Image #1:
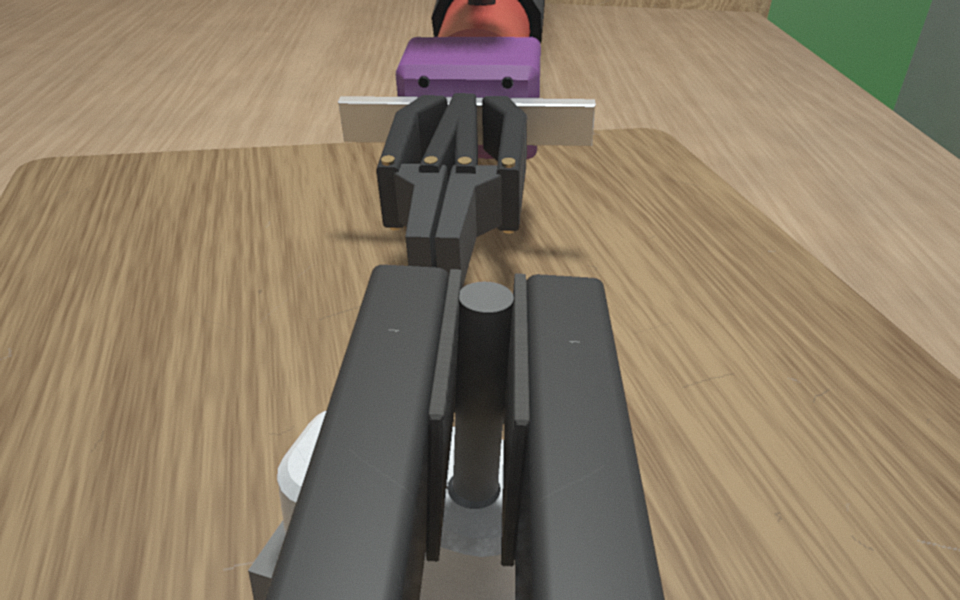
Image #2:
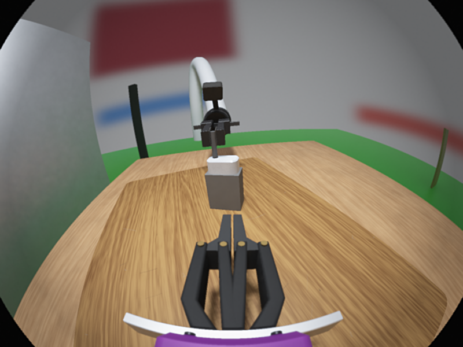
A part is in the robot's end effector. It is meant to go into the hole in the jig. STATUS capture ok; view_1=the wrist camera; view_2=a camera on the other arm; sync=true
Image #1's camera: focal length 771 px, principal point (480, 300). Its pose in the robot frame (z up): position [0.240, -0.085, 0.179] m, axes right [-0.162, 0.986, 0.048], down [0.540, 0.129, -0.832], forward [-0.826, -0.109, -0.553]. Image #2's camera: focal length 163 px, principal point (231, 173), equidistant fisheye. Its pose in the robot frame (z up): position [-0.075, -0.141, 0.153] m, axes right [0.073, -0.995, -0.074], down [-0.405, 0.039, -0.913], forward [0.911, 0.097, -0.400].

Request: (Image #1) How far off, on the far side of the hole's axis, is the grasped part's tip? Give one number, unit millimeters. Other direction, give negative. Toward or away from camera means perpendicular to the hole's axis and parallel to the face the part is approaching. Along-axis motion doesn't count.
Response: -0.4
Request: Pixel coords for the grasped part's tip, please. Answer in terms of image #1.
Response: (475, 484)
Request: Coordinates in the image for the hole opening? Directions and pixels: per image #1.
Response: (474, 488)
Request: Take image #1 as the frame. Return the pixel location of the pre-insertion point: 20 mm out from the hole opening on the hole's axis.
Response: (479, 397)
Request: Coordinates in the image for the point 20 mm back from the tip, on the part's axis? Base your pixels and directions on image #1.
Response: (480, 392)
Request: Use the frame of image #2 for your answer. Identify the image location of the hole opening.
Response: (215, 157)
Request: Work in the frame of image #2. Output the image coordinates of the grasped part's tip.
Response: (215, 156)
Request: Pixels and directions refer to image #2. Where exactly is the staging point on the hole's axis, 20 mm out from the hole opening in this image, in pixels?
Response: (213, 144)
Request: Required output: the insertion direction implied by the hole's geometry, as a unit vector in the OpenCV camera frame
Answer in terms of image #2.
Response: [0.07, 0.91, 0.40]
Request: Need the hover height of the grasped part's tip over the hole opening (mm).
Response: 1.4
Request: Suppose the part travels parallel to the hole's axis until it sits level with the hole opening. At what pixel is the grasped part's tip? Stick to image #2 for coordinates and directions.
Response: (215, 157)
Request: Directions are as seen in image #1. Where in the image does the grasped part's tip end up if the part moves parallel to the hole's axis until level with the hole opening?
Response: (475, 489)
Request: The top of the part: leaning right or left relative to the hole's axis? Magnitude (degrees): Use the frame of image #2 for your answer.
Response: 0°
